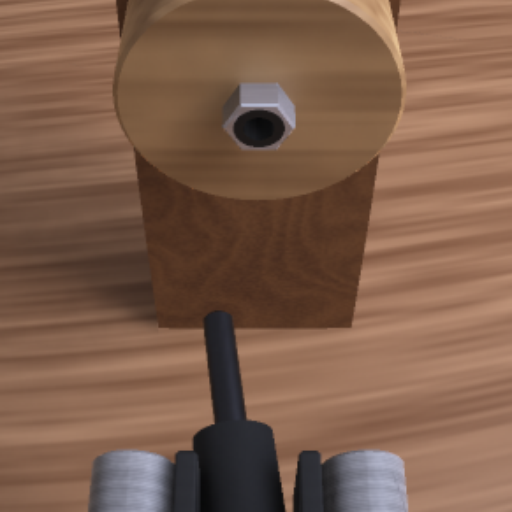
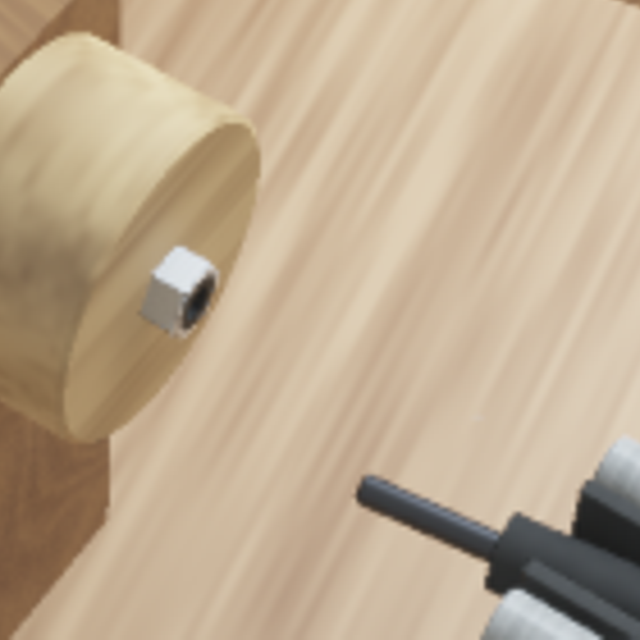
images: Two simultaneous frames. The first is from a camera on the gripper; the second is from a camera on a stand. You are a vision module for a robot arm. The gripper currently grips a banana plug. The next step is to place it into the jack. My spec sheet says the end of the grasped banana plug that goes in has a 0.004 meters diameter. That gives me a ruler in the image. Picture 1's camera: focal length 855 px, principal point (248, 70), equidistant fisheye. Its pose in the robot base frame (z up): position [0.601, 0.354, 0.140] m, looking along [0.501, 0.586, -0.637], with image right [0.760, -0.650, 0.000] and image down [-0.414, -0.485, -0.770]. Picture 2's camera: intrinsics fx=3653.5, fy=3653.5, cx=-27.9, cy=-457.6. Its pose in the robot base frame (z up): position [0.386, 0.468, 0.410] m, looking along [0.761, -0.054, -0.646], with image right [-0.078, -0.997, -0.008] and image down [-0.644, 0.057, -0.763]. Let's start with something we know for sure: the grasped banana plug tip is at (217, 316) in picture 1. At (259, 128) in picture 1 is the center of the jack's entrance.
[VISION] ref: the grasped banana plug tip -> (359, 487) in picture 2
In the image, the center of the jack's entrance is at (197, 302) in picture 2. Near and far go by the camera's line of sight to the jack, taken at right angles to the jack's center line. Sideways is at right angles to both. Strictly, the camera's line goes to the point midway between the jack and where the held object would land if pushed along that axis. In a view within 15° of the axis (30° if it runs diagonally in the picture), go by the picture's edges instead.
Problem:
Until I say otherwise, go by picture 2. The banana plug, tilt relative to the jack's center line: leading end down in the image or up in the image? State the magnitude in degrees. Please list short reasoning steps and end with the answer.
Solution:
Leading end at (359, 487)
30 mm back along its center line: (597, 594)
If it were straight, that would be at (583, 615)
The difference has a component of 25.3 px up in the image
At about 8.82 px/mm, that's 25.3 / 8.82 = 2.9 mm
Its tail end leans asin(2.9 / 30) = 6° that way, so its leading end points down in the image
Answer: 6 deg down
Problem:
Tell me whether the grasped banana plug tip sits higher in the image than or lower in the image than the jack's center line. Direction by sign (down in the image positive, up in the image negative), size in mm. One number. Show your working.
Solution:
Leading end at (359, 487), jack at (197, 302)
Gap along the axis ≈ 27.0 mm
Pushed straight in, it lands at (169, 377)
Its miss has a component of 79.0 px down in the image
Scale that way ≈ 8.34 px/mm
Offset = 79.0 / 8.34 = 9.5 mm
Answer: 9.5
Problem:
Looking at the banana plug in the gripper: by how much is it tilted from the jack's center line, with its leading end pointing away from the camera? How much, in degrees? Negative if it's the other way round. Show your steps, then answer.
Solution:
If it were straight, the banana plug would be seen about 75° from end-on
It's seen about 79° from end-on
Its tail end leans 79 - 75 = 4° away from the camera, so its leading end points toward the camera
Answer: -4
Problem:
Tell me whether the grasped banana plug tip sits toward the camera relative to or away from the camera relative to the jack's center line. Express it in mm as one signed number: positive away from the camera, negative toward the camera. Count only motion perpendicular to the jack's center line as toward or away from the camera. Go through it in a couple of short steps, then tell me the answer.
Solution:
Picture 2: leading end at (359, 487), jack at (197, 302)
Picture 1: leading end at (217, 316), jack at (259, 128)
Let g be the gap along the axis, d the offset away from picture 2's camera, and s the offset downward in picture 2
s ≈ 9.5 mm
In picture 2 it looks 26.9 mm out along the axis: 0.95 g + 0.32 d = 26.9
In picture 1 it looks -5.8 mm across the axis (right is positive): 0.53 d - 0.85 s = -5.8
Solving: g = 26.9 mm, d = 4.3 mm
Answer: 4.3
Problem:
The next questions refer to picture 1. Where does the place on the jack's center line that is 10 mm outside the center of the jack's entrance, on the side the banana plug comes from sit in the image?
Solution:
(259, 178)
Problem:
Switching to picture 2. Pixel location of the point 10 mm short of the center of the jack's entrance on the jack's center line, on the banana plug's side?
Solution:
(267, 341)
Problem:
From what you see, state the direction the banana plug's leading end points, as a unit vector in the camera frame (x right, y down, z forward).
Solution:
[-0.87, -0.32, 0.37]
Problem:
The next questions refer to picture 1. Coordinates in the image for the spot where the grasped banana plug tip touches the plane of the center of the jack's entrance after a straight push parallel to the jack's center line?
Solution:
(221, 169)
